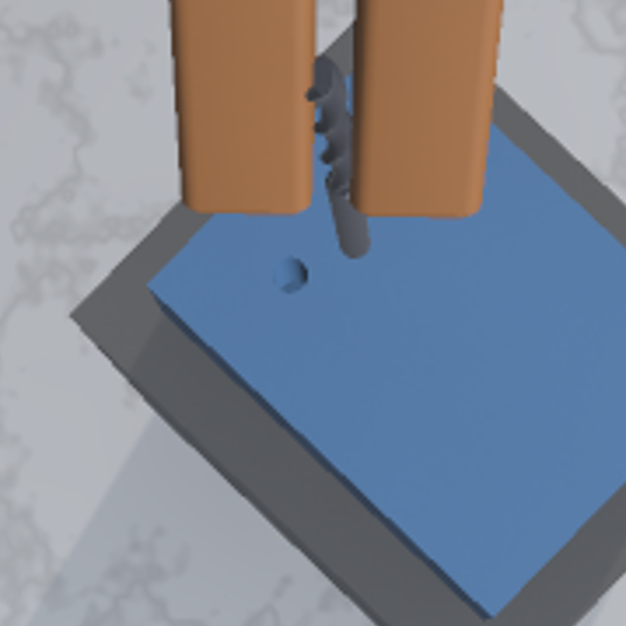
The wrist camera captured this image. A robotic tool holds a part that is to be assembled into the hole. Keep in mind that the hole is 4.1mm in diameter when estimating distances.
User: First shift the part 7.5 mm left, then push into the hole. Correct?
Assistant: Not yet. Swing the part's upper end 2° right, pivoting on its bottom. Then make that move, and slide it straight in.
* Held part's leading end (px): [354, 243]
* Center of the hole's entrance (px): [289, 275]
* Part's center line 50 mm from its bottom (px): [324, 82]
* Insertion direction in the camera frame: [0.05, 0.04, 1.00]
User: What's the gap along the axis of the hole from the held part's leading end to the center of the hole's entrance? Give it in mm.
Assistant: Can't tell exactly from nearly end-on: about 0 to 18 mm. A side view would help.
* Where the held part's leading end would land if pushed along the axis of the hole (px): [356, 274]
